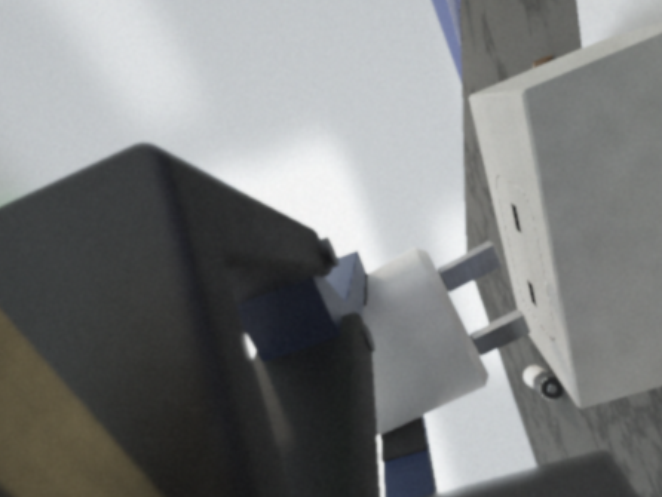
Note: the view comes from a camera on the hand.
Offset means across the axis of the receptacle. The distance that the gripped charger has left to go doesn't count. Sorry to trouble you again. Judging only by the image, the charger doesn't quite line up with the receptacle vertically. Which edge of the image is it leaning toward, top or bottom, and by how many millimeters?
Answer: Bottom, 6.6 mm
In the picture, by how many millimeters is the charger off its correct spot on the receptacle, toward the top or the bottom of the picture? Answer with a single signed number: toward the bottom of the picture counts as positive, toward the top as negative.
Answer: +6.6 mm
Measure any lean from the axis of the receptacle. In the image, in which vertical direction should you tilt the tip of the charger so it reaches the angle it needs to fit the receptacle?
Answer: Down
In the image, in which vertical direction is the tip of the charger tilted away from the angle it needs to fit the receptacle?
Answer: Up
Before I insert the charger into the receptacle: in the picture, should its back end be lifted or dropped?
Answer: Lifted
